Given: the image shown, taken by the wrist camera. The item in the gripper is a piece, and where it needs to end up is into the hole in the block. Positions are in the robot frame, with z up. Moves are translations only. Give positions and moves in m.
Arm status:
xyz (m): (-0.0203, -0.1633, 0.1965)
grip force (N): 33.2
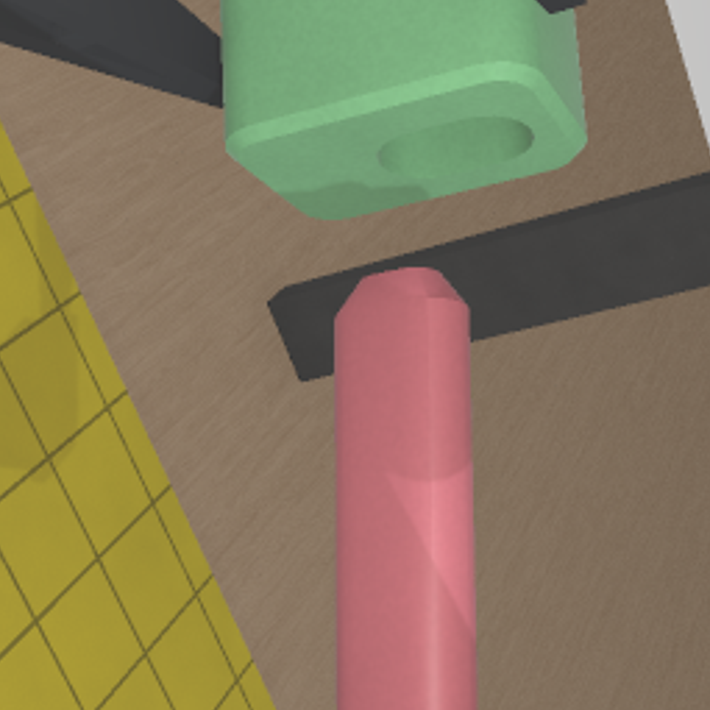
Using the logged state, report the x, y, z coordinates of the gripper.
(-0.0203, -0.1633, 0.1965)
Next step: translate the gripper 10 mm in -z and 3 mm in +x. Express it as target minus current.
(0.0030, 0.0000, -0.0100)
